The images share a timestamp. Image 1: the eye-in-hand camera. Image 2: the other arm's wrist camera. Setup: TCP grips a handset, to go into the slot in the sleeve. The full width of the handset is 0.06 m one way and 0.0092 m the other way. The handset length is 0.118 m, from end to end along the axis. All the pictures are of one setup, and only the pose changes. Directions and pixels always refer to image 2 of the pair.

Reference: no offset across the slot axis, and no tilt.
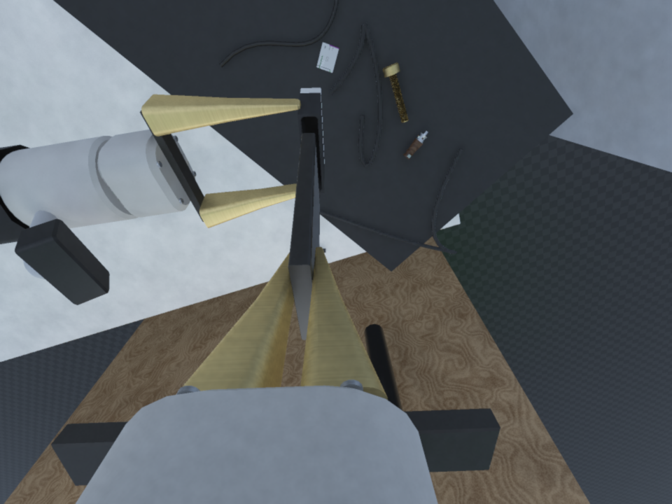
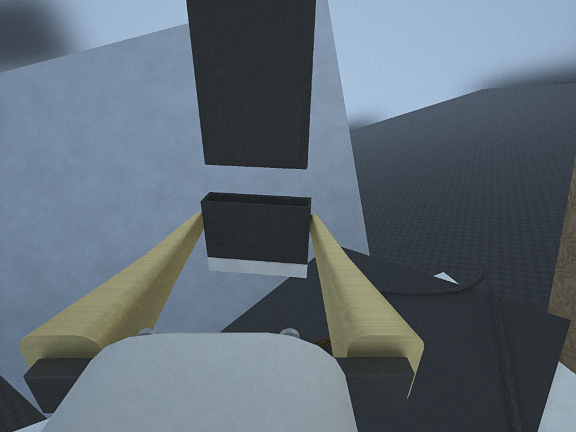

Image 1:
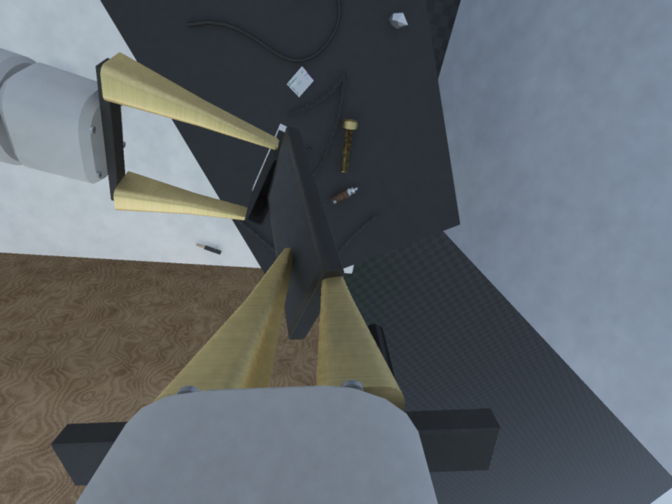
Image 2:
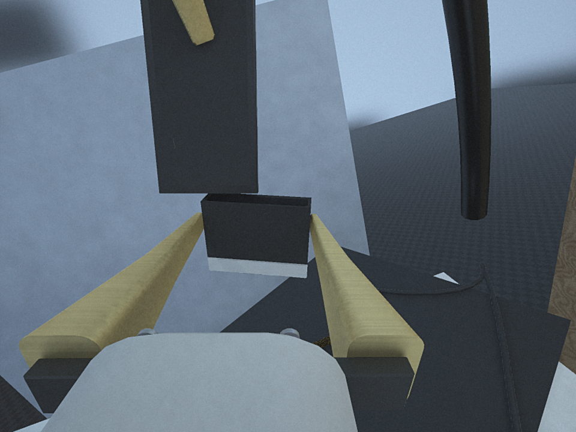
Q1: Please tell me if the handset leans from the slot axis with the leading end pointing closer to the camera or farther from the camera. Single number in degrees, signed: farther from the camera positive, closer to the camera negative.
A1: -13

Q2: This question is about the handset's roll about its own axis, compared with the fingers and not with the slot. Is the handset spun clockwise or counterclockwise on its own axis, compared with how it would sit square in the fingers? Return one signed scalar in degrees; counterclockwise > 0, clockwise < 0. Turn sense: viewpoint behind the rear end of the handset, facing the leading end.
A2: -22

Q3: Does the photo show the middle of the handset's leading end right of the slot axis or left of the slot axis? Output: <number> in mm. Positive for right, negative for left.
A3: -28.6

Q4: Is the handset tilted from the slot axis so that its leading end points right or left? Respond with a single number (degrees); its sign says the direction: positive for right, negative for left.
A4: -2

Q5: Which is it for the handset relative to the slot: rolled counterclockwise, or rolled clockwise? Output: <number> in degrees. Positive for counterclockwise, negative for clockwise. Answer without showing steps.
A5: 8

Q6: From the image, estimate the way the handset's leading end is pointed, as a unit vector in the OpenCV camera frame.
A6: [-0.01, 0.97, 0.23]

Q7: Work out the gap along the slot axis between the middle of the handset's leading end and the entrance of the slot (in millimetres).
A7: 2.8

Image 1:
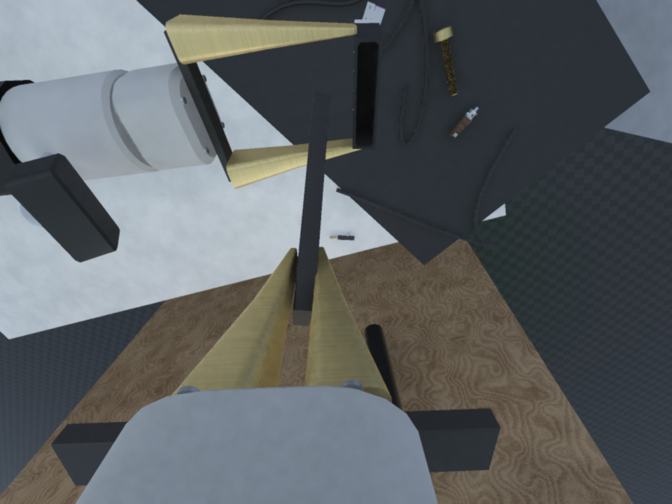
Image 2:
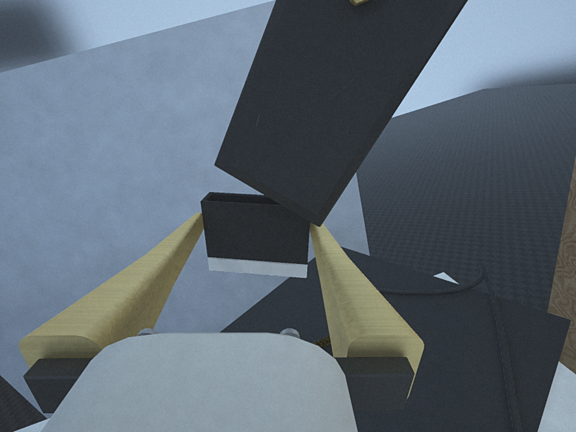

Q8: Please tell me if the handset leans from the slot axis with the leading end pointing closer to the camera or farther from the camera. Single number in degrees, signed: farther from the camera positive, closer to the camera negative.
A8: 6

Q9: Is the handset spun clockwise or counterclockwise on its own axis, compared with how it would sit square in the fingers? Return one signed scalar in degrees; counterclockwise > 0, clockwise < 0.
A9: -8

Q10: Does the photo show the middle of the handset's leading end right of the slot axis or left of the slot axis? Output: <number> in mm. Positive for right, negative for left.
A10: 6.5

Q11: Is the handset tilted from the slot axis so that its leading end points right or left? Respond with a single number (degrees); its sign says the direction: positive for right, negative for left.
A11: -25

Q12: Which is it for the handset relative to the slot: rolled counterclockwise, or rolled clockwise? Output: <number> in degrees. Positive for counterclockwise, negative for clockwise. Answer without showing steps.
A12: -10

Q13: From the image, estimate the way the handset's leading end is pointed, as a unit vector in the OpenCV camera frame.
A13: [-0.44, 0.78, 0.45]

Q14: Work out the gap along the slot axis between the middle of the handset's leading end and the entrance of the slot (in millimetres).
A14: 16.1

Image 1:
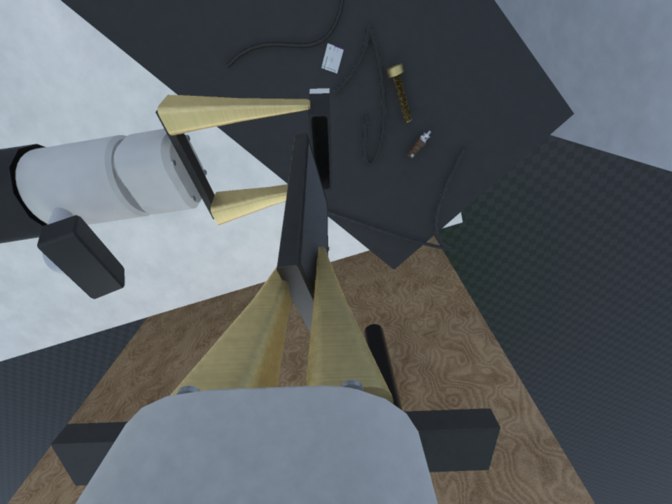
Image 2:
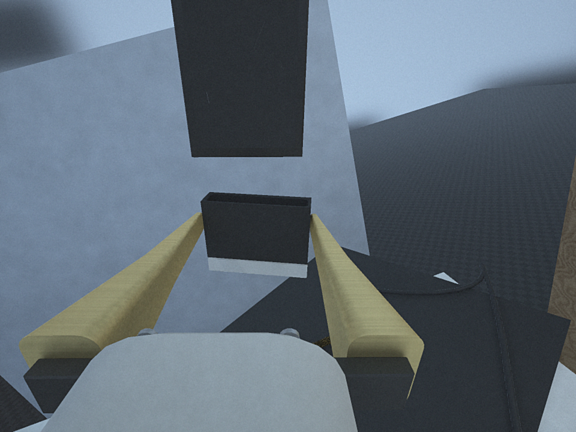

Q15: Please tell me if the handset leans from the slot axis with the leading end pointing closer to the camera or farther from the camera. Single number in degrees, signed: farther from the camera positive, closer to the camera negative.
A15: 0

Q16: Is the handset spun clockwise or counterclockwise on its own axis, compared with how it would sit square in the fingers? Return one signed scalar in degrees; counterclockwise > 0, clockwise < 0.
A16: 11

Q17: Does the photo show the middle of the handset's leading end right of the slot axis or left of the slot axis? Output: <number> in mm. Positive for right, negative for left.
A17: -4.4

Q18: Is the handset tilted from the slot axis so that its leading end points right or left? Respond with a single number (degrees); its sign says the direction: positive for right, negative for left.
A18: 0

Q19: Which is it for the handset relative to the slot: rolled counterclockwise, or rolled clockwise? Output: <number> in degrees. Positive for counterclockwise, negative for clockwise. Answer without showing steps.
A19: 11

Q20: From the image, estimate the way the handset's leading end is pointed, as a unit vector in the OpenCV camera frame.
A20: [-0.02, 0.90, 0.44]

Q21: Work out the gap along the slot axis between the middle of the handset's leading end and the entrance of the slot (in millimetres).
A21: 29.0

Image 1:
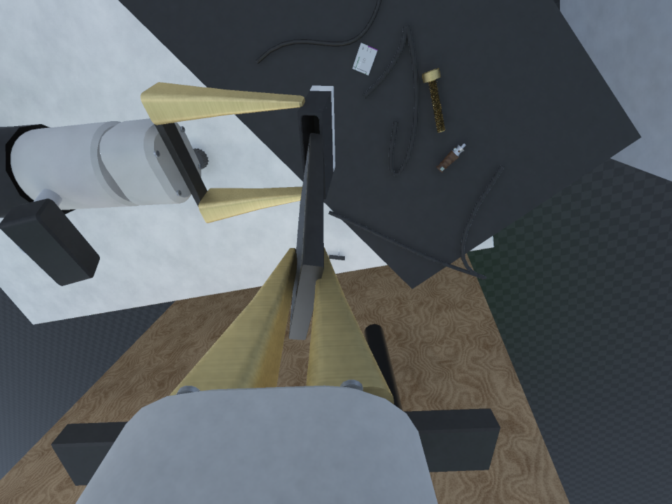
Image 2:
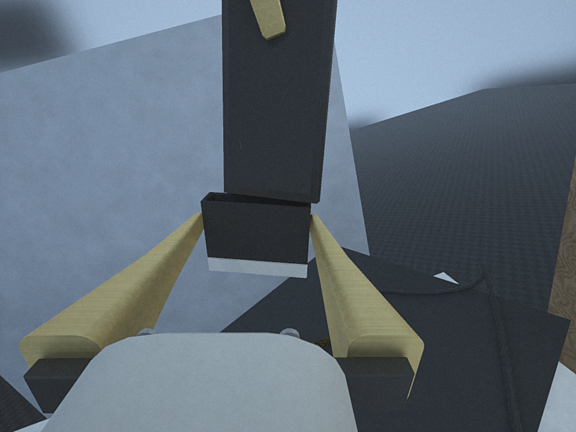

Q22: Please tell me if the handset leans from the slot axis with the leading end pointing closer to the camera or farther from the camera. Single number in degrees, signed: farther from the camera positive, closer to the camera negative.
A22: -9

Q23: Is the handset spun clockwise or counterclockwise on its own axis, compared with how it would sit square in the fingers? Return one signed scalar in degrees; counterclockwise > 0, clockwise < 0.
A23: -12

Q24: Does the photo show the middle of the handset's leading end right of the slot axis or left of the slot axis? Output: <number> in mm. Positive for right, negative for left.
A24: 8.0

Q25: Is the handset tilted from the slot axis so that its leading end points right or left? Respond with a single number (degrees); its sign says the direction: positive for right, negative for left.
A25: -3

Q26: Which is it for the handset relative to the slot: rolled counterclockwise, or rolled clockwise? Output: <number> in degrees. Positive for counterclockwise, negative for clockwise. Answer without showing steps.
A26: -12

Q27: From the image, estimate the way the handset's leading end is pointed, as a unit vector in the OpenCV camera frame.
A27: [-0.05, 0.96, 0.28]

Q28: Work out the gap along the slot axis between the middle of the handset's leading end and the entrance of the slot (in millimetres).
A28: 3.1

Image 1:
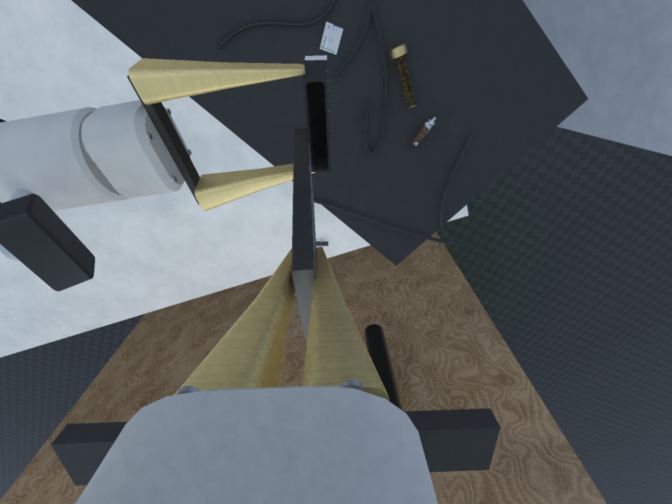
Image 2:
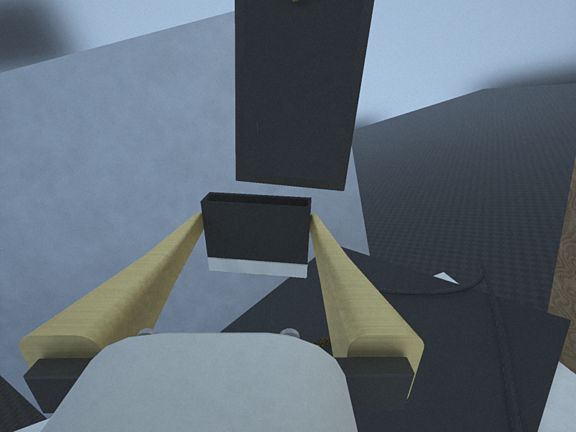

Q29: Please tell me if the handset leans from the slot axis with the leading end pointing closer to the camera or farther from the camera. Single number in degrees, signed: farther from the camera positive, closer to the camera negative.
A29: -2

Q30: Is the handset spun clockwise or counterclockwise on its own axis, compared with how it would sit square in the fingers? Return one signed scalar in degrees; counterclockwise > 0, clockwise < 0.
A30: 0

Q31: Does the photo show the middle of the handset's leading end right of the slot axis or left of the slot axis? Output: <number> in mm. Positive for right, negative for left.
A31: 19.1

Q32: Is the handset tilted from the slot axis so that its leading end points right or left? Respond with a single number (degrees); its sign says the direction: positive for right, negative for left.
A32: -3

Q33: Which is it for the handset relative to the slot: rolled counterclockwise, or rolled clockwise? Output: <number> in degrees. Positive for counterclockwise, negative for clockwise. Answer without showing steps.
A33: 0

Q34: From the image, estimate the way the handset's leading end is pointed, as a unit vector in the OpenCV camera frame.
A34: [-0.07, 0.92, 0.39]

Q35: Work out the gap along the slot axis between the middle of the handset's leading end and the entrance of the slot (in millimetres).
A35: 15.0
